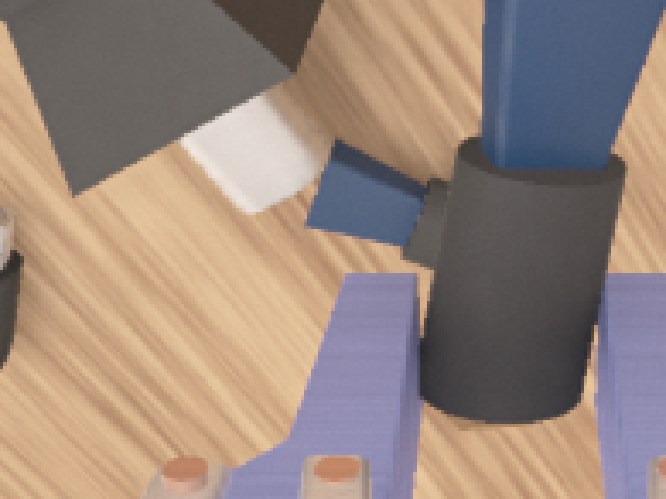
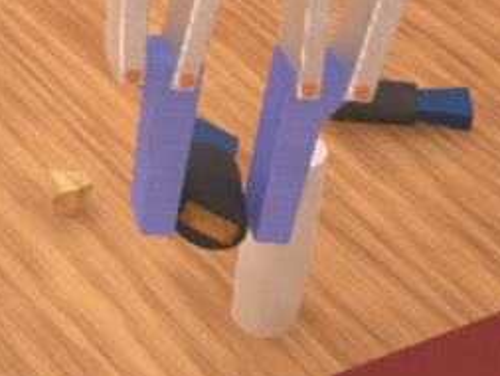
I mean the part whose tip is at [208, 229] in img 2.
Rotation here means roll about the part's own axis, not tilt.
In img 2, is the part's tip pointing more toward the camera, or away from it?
toward
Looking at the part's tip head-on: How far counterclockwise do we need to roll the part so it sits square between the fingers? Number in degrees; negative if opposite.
20.5
